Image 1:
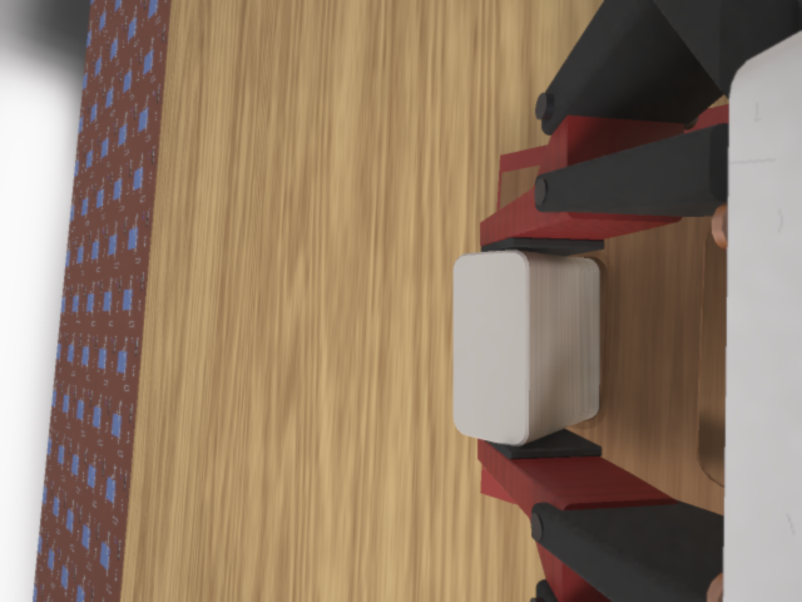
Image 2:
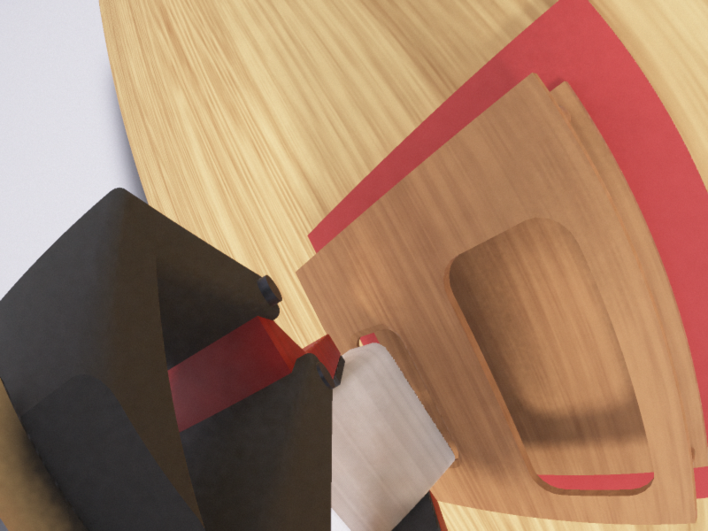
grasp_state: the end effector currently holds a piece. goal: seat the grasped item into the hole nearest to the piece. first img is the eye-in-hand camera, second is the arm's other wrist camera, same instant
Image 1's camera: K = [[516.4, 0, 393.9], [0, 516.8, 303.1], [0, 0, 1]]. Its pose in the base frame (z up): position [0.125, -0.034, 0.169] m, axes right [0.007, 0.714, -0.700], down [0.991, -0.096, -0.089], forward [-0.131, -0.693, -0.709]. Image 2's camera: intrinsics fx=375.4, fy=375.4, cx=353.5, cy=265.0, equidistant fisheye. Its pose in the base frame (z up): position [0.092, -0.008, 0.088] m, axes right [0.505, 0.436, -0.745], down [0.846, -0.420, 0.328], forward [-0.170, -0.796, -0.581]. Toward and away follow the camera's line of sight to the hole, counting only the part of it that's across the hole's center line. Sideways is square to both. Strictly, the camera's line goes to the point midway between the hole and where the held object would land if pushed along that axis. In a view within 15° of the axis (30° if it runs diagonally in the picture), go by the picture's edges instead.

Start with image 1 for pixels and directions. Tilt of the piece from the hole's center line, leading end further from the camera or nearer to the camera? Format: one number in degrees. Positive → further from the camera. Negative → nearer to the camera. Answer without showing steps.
0
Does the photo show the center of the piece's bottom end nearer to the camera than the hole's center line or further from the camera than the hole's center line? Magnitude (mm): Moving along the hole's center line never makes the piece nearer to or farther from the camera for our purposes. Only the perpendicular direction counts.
Nearer, 2 mm
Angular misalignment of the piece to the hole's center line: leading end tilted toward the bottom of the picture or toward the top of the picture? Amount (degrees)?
Up, 6 degrees
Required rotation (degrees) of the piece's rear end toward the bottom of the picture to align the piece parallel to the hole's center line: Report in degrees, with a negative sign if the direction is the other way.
-6
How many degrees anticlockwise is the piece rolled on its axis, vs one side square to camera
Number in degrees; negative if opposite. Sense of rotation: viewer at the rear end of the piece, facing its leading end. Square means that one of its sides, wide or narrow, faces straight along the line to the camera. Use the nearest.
-10
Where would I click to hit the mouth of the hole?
(562, 336)
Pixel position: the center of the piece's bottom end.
(563, 337)
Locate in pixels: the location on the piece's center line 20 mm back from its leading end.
(526, 341)
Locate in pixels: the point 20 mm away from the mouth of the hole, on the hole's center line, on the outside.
(526, 333)
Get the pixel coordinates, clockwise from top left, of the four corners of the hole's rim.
(530, 259), (606, 254), (598, 425), (521, 411)
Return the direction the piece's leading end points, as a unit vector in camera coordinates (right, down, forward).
[0.70, -0.01, 0.71]
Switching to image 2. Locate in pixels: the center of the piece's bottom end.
(401, 406)
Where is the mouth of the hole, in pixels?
(403, 402)
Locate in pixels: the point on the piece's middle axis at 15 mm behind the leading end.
(367, 439)
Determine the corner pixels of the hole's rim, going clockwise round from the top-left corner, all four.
(349, 341), (391, 327), (461, 464), (412, 459)
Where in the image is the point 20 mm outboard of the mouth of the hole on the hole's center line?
(353, 439)
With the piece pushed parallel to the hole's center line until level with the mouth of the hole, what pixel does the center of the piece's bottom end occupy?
(407, 402)
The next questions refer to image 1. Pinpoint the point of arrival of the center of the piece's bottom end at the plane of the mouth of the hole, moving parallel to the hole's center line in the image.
(567, 337)
